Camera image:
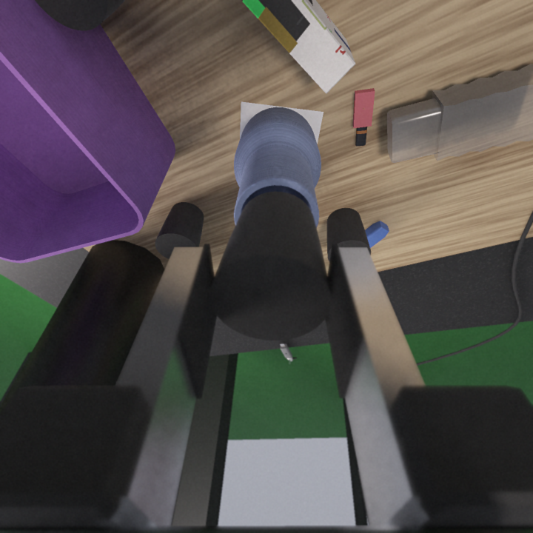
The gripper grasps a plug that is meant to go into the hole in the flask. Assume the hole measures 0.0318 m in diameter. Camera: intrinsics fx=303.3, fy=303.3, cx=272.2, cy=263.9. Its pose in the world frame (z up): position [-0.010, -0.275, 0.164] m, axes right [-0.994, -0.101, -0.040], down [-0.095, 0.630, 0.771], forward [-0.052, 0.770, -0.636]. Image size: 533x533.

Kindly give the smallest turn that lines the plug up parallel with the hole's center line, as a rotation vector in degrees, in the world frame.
[0, -2, 0]

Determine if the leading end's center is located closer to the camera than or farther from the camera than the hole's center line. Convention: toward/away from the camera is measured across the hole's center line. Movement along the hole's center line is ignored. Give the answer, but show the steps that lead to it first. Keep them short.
Leading end at x=276, y=226, hole at x=276, y=219
Gap along the axis ≈ 19.1 mm
Pushed straight in, it lands at x=277, y=202
Its miss has a component of 16.8 px closer to the camera
Scale that way ≈ 2.06 px/mm
Offset = 16.8 / 2.06 = 8.2 mm
=> closer

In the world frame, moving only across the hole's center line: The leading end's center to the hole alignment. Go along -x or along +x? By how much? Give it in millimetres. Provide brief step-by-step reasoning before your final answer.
Move right ≈ -0.2 mm, along [-0.99, -0.10, -0.02]
Move farther from the camera ≈ 8.1 mm, along [-0.10, 0.97, 0.20]
x: -0.2 × -0.99 + 8.1 × -0.1 = -0.6 mm
=> -x, 0.6 mm

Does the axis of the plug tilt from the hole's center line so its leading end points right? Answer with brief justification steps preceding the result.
Leading end at x=276, y=226
30 mm back along its center line: x=272, y=279
If it were straight, that would be at x=276, y=279
The difference has a component of 4.0 px left
At about 3.37 px/mm, that's 4.0 / 3.37 = 1.2 mm
Its tail end leans asin(1.2 / 30) = 2° that way, so its leading end points right
=> yes

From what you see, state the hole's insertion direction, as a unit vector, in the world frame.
[0.00, 0.20, -0.98]

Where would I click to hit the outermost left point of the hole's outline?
x=240, y=218

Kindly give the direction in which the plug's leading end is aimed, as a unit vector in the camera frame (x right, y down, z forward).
[0.06, -0.63, 0.78]
